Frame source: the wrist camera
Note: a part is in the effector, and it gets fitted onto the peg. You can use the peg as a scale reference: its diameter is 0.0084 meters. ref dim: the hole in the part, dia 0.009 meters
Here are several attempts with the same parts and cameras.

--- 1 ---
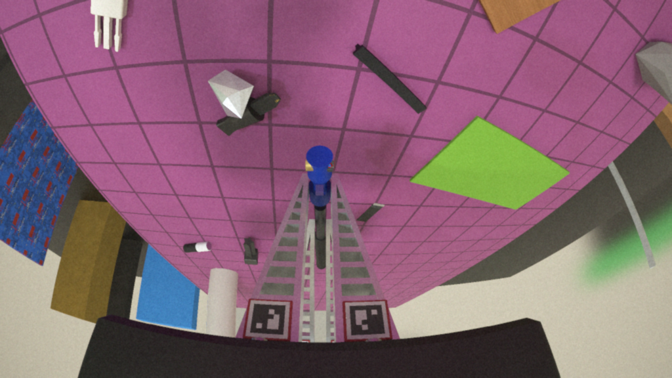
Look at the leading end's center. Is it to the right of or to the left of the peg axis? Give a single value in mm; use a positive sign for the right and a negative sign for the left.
0.0
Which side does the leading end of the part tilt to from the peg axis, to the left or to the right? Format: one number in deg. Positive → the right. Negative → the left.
0
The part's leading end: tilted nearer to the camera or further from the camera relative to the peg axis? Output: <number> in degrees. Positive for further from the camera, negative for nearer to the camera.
0
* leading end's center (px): [320, 197]
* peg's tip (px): [320, 205]
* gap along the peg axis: 11.4 mm

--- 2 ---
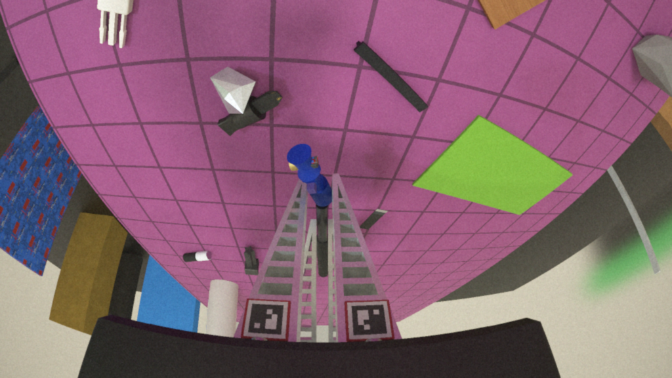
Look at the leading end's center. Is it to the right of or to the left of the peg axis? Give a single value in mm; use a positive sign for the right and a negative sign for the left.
+1.4
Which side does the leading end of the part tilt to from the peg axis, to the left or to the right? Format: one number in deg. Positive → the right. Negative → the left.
+17
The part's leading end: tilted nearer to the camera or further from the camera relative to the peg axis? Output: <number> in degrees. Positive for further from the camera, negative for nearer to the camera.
-1
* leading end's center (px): [324, 197]
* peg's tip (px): [322, 203]
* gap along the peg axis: 8.0 mm

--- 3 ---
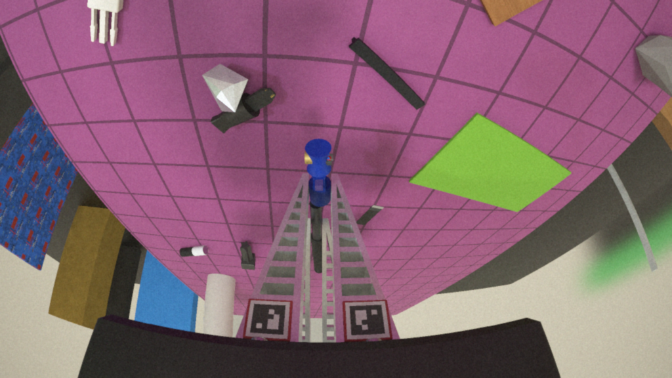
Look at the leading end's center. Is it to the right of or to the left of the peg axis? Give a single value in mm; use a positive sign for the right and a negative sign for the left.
+2.8
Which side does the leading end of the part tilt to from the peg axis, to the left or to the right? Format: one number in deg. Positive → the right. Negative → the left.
+1
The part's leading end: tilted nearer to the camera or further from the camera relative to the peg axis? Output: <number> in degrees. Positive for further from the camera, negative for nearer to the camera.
-6
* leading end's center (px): [320, 198]
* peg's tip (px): [316, 202]
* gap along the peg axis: 6.0 mm
